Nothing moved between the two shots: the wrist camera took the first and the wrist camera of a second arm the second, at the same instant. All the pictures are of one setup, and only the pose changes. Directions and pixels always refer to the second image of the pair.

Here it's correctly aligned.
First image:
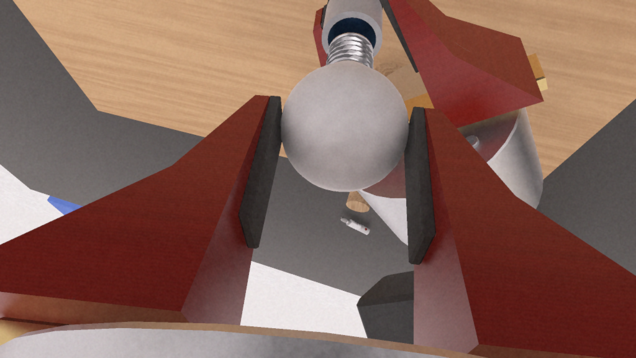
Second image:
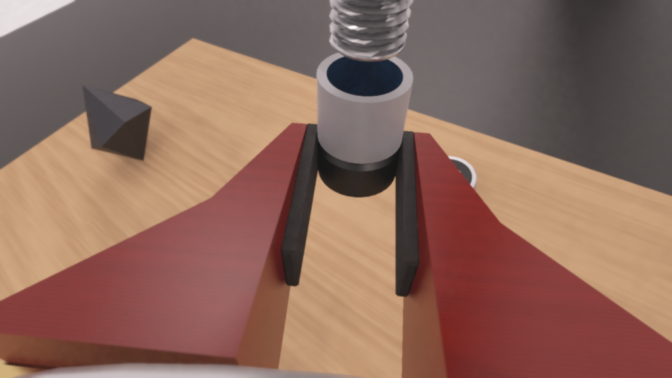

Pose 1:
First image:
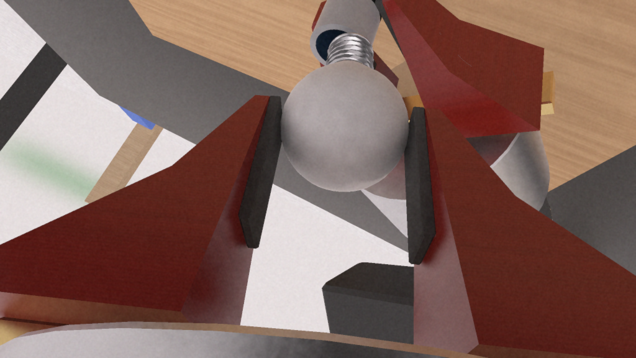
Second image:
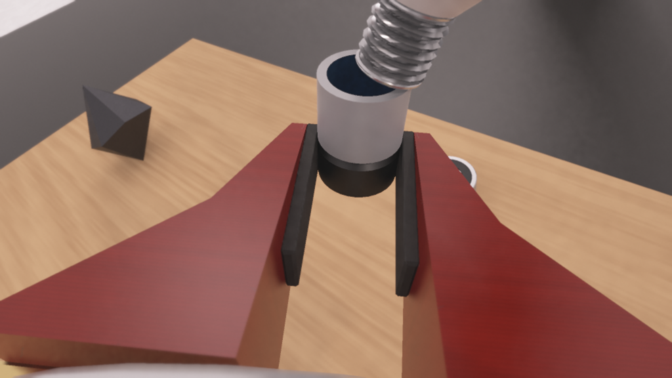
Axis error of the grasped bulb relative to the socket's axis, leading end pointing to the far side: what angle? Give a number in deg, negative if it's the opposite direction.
-3.1
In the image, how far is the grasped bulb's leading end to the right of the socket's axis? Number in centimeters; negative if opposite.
0.38
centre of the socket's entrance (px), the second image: (364, 73)

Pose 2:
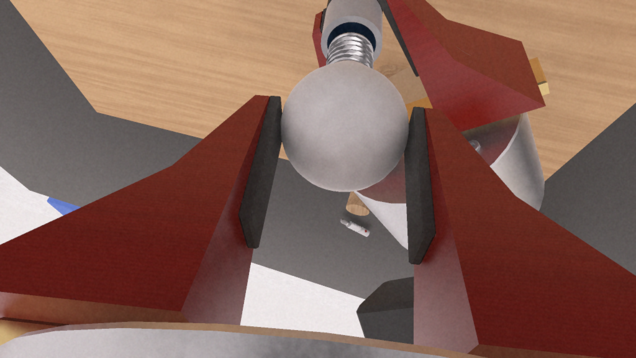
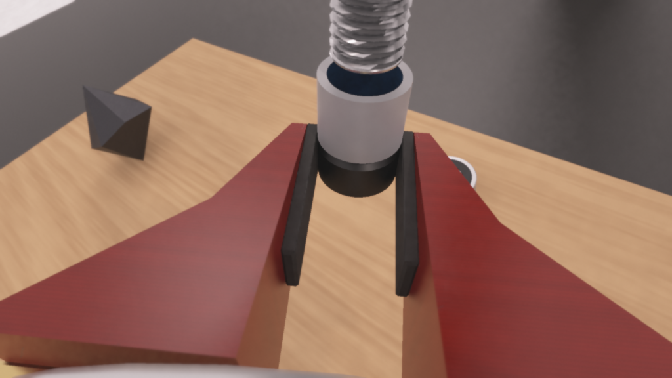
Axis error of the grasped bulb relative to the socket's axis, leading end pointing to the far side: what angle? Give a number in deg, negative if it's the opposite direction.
0.1
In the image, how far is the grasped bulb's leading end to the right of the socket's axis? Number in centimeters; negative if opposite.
0.00
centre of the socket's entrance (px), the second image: (364, 73)

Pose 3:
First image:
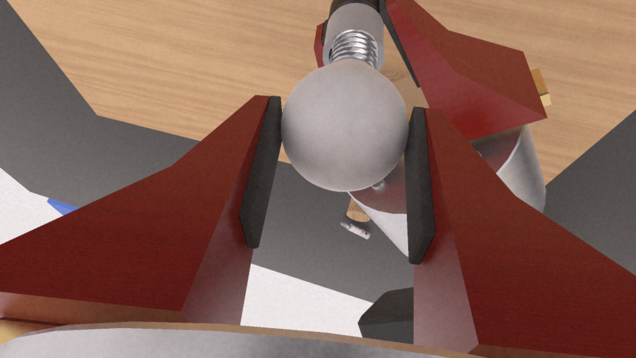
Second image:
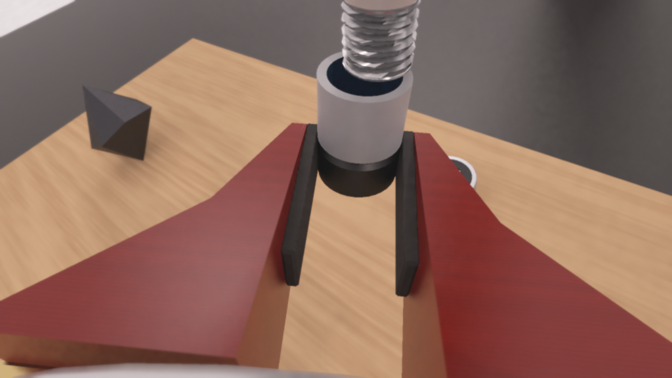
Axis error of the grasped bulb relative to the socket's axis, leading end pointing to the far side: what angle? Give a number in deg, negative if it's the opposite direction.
1.3
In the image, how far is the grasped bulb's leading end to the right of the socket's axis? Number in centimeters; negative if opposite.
0.20
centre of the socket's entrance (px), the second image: (364, 73)

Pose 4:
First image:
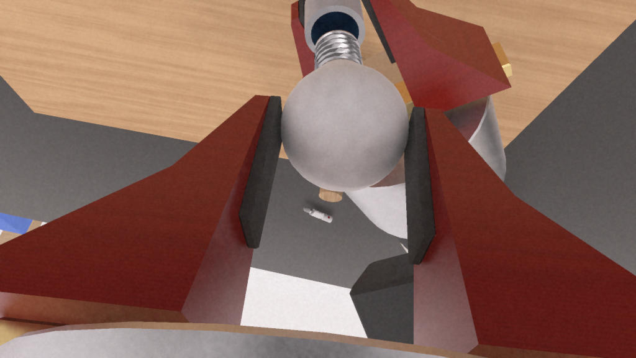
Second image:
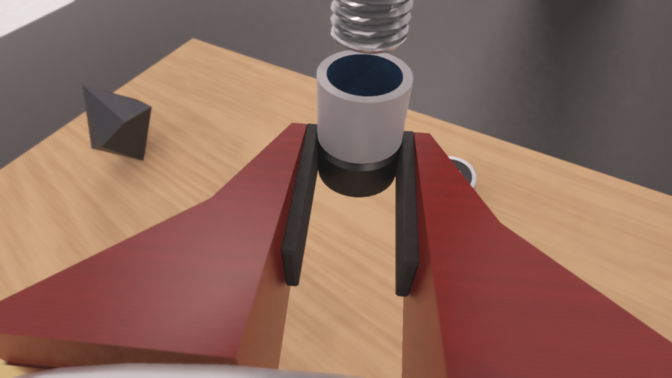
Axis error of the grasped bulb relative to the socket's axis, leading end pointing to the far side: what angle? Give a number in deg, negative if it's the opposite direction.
0.0
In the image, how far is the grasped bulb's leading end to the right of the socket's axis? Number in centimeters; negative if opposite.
0.01
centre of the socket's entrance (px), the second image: (364, 73)

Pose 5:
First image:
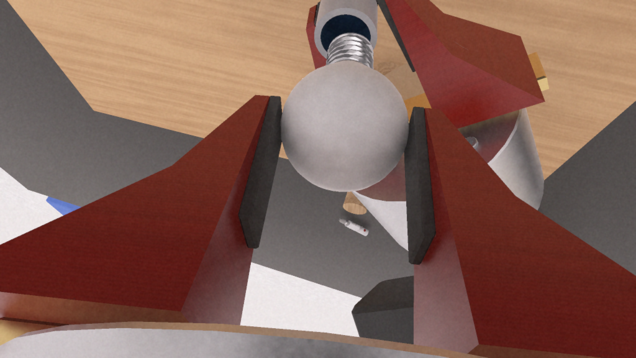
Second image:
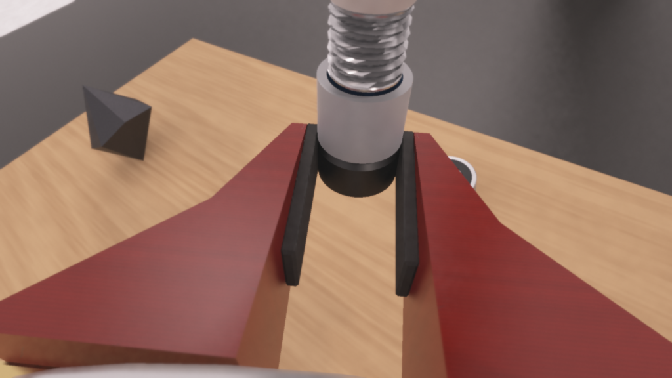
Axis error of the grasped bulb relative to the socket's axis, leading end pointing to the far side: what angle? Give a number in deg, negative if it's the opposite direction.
0.0
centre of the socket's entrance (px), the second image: (364, 73)
